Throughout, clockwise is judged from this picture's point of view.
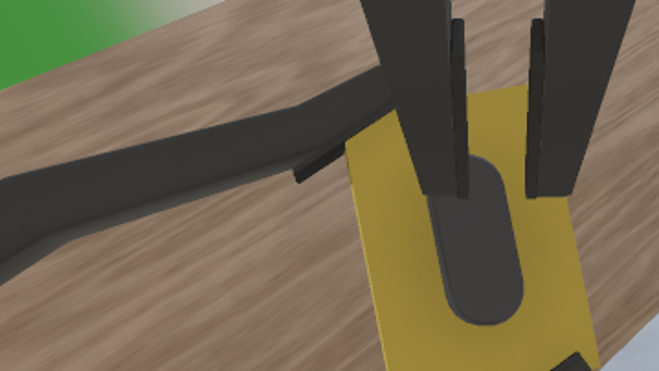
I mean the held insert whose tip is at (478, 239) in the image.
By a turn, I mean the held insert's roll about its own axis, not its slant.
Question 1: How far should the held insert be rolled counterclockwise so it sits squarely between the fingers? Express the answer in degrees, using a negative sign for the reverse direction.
23.7
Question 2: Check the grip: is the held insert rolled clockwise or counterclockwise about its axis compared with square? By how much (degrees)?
23.7° clockwise
